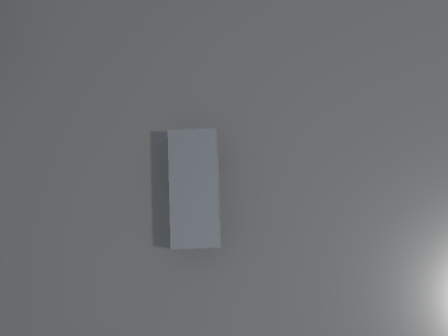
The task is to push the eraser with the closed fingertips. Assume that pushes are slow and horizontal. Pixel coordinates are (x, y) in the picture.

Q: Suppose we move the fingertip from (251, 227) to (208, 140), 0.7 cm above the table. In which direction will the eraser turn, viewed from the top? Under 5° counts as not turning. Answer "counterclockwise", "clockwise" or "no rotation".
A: counterclockwise
